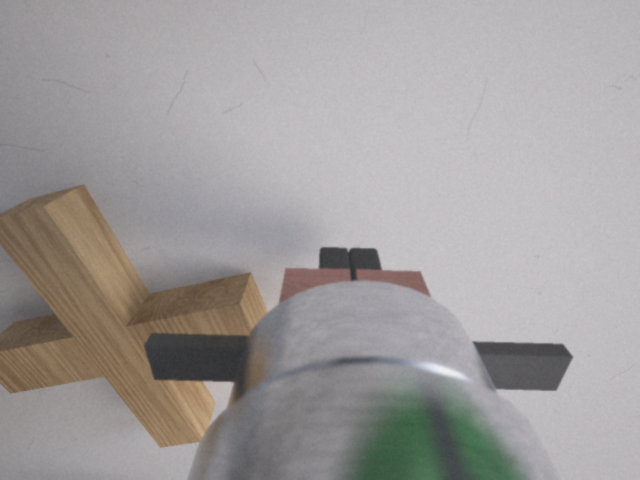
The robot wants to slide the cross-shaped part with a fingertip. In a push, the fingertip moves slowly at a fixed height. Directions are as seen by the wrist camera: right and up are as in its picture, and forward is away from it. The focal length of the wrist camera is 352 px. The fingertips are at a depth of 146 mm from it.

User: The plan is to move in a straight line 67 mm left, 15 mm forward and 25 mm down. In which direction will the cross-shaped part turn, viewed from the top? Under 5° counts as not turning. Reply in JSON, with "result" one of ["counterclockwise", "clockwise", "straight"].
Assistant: {"result": "straight"}

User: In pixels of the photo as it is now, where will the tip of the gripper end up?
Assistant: (196, 322)

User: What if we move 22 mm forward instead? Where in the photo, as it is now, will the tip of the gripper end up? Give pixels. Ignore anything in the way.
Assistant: (343, 266)

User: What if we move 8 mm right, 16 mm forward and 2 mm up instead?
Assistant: (361, 262)

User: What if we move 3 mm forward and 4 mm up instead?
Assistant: (346, 260)
